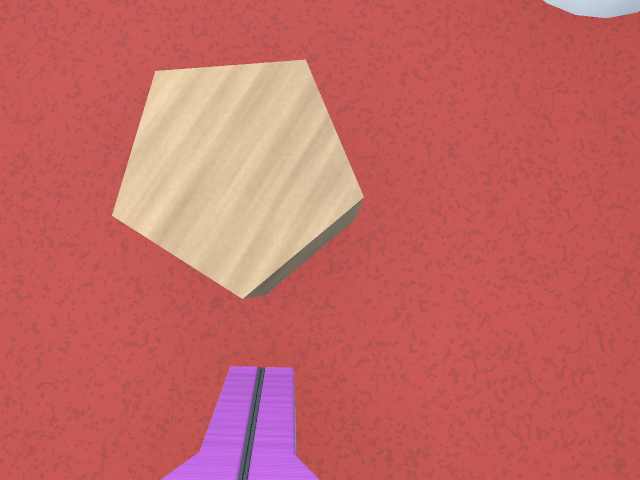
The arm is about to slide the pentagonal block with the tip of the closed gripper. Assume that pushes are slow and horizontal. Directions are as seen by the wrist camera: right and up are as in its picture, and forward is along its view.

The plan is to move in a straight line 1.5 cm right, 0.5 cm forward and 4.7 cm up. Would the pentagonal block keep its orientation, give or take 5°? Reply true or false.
false

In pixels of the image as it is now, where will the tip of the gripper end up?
[321, 210]

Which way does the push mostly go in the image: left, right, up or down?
up
